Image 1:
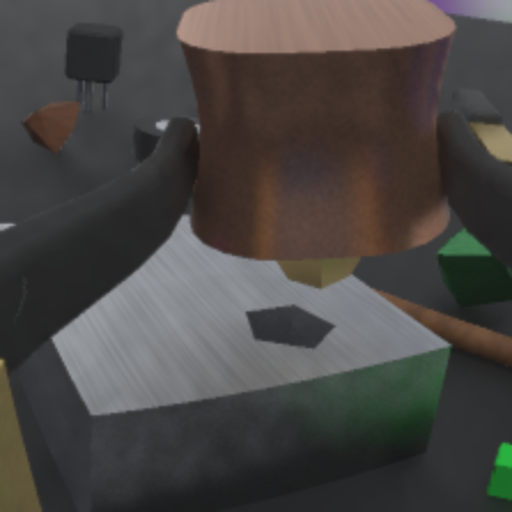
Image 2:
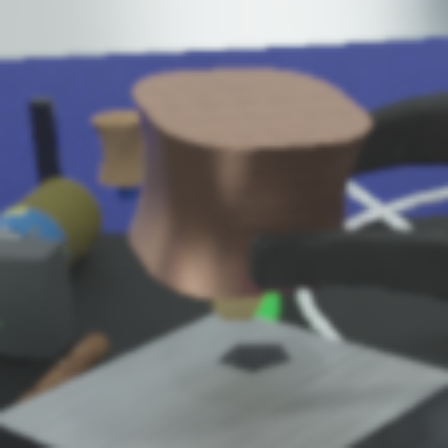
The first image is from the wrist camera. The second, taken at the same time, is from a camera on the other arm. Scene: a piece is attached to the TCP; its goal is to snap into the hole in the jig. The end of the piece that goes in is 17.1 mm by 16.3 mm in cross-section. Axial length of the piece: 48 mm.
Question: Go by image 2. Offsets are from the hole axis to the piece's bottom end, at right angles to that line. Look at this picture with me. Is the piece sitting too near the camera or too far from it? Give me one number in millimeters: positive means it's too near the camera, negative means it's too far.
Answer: -3.2 mm
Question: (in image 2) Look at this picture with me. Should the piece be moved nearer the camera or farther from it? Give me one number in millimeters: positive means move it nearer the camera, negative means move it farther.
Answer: +3.2 mm
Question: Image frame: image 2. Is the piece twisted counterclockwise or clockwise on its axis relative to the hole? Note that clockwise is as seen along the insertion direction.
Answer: Clockwise
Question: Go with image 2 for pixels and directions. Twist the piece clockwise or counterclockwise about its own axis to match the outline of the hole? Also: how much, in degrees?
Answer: 27 degrees counterclockwise
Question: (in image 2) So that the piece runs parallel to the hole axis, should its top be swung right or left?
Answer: Left
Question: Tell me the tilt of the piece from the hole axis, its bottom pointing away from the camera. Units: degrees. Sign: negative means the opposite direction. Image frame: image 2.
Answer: 7
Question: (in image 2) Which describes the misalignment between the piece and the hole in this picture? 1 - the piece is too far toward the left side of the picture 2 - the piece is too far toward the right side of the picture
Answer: 1
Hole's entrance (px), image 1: [288, 325]
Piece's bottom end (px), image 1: [318, 273]
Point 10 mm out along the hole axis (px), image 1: [295, 278]
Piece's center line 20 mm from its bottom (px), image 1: [316, 175]
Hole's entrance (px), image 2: [255, 356]
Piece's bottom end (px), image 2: [235, 310]
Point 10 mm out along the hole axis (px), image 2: [253, 315]
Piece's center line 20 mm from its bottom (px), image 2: [241, 230]
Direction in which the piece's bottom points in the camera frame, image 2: [-0.09, 0.86, 0.51]
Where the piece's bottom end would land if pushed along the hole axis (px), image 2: [238, 351]
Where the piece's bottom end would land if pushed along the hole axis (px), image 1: [311, 320]
